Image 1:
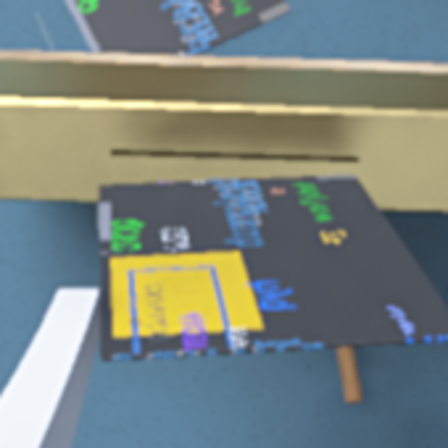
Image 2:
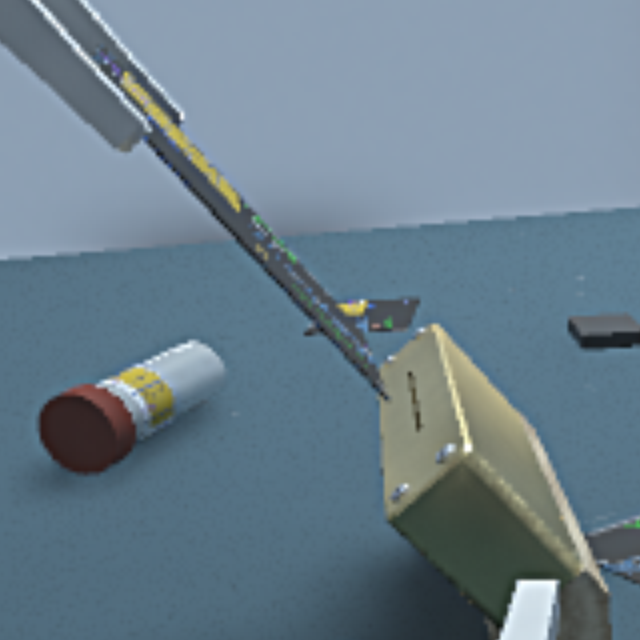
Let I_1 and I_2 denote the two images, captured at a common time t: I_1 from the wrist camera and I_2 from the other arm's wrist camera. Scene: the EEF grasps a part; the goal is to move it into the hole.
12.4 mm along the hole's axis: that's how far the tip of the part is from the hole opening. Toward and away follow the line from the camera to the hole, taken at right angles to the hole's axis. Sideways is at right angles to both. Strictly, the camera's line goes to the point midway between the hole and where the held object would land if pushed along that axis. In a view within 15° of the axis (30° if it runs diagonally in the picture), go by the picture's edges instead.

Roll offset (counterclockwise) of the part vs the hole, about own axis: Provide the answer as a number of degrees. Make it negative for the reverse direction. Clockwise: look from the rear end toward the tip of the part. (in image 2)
+1.8
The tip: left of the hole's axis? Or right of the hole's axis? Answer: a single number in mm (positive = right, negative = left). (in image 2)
-1.4
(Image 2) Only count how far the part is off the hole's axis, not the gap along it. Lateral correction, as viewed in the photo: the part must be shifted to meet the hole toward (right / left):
Right
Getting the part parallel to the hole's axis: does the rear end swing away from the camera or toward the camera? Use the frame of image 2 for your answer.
away
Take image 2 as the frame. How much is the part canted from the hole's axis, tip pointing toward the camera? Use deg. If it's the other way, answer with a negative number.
-7.9
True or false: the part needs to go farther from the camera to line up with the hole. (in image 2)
False
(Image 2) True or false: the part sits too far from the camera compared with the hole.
True
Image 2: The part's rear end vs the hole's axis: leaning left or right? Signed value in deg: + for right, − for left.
+1.2
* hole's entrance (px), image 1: (234, 156)
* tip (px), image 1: (228, 180)
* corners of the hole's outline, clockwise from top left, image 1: (114, 149), (355, 156), (354, 162), (114, 155)
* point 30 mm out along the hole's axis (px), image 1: (230, 202)
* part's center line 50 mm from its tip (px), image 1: (257, 263)
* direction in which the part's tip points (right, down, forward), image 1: [-0.13, -0.38, 0.92]
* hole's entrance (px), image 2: (414, 398)
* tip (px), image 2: (374, 364)
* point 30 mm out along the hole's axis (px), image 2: (326, 305)
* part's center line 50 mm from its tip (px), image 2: (222, 199)
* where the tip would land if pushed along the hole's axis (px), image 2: (409, 401)
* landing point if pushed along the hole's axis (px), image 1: (230, 162)
